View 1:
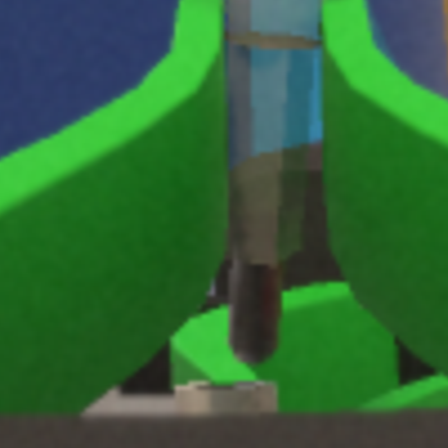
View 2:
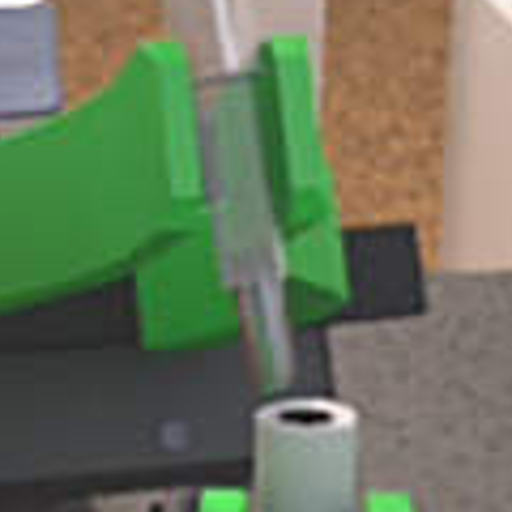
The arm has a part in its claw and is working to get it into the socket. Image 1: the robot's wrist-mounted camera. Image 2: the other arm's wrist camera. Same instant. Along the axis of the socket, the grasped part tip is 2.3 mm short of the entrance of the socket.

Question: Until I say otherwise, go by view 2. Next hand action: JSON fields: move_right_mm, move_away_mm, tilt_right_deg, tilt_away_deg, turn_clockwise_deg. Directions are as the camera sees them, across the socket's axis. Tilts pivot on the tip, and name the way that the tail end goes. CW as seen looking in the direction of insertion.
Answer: {"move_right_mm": 2.8, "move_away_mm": -0.8, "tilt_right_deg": 10, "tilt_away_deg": -14, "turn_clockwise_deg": 0}
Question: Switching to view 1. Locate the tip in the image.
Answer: (252, 358)
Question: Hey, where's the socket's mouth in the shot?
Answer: (225, 385)
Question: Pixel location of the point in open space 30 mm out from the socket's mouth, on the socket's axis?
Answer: (212, 45)
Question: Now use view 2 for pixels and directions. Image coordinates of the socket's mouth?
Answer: (306, 416)
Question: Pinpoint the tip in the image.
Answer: (274, 389)
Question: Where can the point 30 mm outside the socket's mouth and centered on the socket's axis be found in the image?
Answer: (307, 83)
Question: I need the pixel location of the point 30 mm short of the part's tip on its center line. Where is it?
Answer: (215, 59)
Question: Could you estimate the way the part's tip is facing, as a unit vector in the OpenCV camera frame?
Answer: [0.18, 0.98, -0.13]
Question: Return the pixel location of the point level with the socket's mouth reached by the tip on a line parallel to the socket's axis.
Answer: (274, 413)
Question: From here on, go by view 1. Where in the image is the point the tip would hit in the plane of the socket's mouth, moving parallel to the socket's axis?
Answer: (253, 385)
